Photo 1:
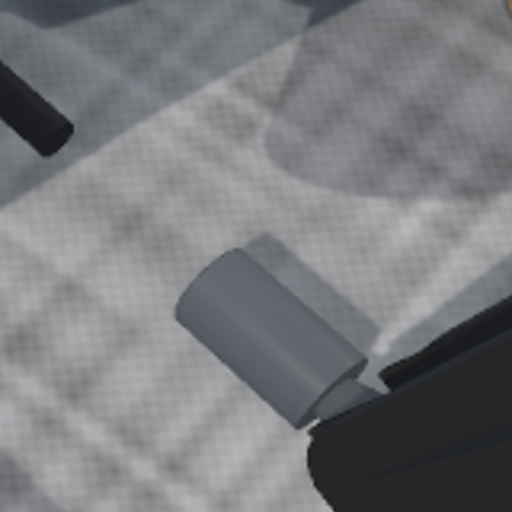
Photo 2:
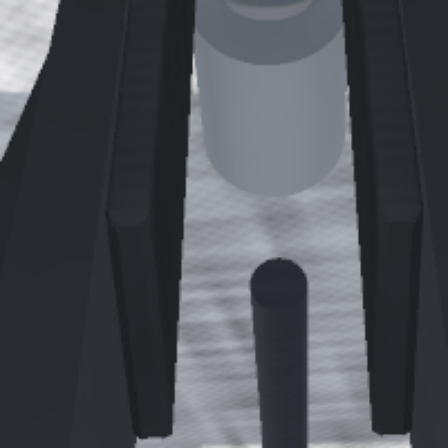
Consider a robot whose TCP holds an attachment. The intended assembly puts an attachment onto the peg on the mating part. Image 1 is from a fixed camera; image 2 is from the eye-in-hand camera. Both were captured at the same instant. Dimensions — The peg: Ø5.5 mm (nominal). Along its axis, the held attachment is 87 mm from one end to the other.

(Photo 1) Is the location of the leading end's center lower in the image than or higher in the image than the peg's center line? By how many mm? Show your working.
Leading end at x=206, y=282, peg at x=58, y=140
Gap along the axis ≈ 26.3 mm
Pushed straight on, it lands at x=55, y=148
Its miss has a component of 7.0 px toward the bottom of the picture
Scale that way ≈ 8.11 px/mm
Offset = 7.0 / 8.11 = 0.9 mm
=> 0.9 mm lower
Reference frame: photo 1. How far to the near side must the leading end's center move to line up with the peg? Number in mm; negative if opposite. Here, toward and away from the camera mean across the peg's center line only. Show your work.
Photo 1: leading end at x=206, y=282, peg at x=58, y=140
Photo 2: leading end at x=274, y=135, peg at x=278, y=284
Let g be the gap along the axis, d the offset away from photo 1's camera, and s the offset downward in photo 1
s ≈ 0.9 mm
In photo 1 it looks 24.9 mm out along the axis: 0.93 g + 0.37 d = 24.9
In photo 2 it looks 12.0 mm out along the axis: 0.4 g + 0.78 d + 0.48 s = 12.0
Solving: g = 26.2 mm, d = 1.4 mm
=> +1.4
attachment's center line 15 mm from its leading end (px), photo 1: x=299, y=365
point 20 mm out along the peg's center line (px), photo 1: x=172, y=242
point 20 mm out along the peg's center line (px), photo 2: x=275, y=187
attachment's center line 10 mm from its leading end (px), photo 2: x=271, y=70
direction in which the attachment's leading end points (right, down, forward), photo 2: [0.03, 0.55, 0.83]
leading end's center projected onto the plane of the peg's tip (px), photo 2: x=279, y=270
